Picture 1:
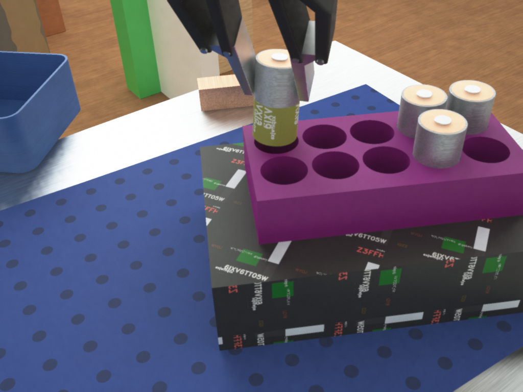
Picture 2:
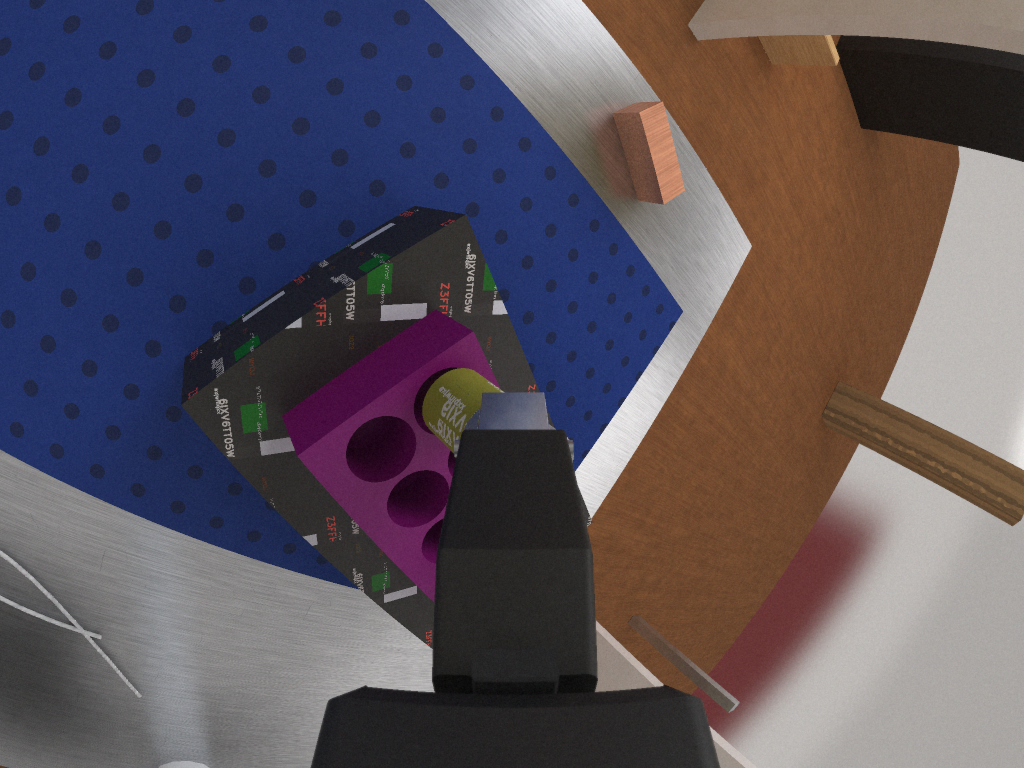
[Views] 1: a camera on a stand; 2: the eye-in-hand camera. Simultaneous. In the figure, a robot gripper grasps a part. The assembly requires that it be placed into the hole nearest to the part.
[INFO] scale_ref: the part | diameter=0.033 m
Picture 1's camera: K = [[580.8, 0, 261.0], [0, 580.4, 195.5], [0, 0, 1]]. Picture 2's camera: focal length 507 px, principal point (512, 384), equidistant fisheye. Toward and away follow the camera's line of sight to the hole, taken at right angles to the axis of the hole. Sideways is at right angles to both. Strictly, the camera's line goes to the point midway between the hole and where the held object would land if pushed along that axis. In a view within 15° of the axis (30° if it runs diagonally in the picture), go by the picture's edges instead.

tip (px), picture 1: (274, 134)
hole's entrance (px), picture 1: (276, 141)
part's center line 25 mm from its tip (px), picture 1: (276, 105)
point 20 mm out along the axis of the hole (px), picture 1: (275, 118)
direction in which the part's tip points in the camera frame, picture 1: [-0.04, 0.80, 0.60]
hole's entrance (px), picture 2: (447, 402)
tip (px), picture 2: (454, 402)
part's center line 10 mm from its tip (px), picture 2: (466, 411)
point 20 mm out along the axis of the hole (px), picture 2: (468, 421)
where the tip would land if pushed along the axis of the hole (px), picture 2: (450, 398)
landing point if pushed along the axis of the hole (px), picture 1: (274, 139)

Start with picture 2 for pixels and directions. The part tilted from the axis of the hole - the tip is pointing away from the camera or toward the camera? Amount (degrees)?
5° toward

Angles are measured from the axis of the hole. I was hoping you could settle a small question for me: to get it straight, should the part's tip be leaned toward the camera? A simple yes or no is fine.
No

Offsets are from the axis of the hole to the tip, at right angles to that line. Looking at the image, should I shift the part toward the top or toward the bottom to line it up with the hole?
Shift it toward the bottom of the image.

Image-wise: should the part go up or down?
Down
